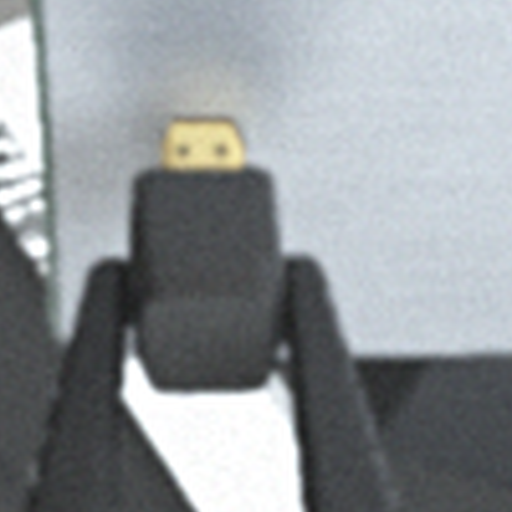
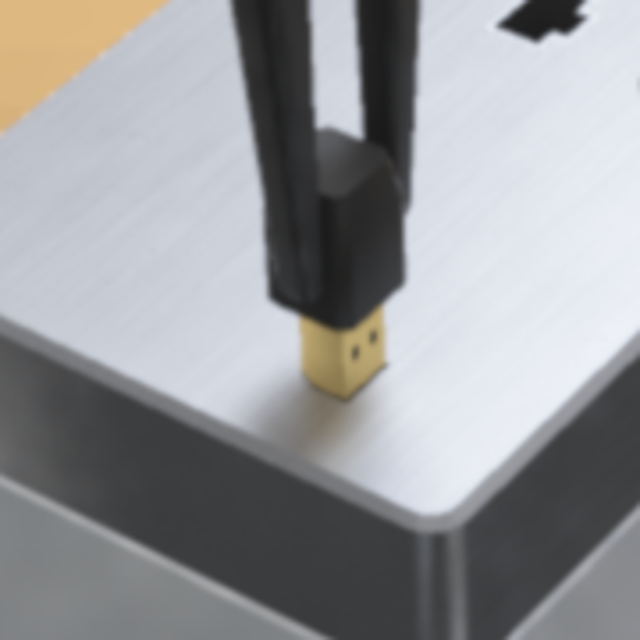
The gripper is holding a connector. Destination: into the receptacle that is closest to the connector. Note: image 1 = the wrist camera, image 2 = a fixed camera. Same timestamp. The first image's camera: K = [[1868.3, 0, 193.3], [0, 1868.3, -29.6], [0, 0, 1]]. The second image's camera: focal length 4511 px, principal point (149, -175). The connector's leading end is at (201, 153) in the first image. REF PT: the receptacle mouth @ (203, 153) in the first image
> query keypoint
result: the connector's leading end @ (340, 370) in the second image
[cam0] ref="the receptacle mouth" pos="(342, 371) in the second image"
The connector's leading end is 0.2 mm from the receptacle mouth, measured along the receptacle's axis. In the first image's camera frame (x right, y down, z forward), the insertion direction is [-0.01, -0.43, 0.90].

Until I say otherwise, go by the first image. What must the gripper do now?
It's lined up and straight, so push it straight in.
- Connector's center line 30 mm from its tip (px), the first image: (207, 341)
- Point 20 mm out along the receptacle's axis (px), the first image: (205, 270)
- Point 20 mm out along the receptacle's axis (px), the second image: (335, 237)
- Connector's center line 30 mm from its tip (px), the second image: (331, 167)
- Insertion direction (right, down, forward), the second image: [0.06, 0.83, 0.55]
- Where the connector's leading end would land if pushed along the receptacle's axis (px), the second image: (340, 372)
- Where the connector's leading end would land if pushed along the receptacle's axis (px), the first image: (201, 152)
